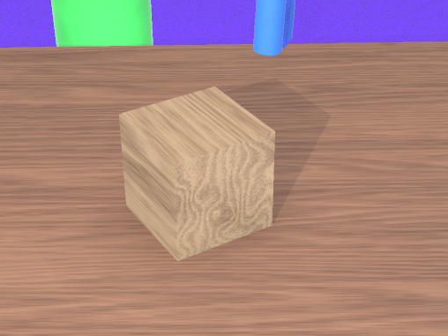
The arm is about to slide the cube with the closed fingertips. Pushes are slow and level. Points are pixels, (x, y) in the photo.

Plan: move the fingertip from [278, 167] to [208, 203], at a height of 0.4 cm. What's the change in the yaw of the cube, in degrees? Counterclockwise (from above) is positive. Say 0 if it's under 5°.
0
